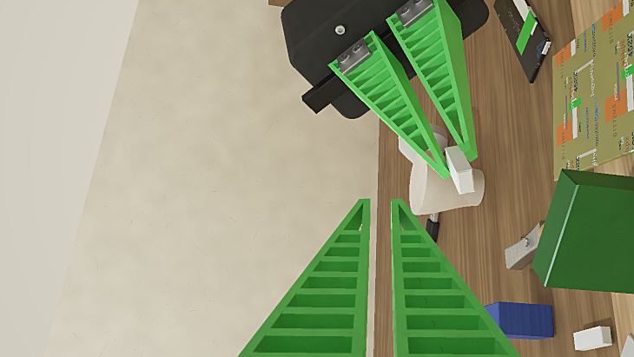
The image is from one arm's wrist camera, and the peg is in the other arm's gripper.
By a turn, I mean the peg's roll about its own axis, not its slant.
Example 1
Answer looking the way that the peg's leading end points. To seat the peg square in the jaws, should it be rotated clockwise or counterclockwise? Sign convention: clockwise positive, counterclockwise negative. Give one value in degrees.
+28
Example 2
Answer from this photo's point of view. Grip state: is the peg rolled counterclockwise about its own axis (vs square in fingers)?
No
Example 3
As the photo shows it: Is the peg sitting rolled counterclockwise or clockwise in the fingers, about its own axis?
Clockwise
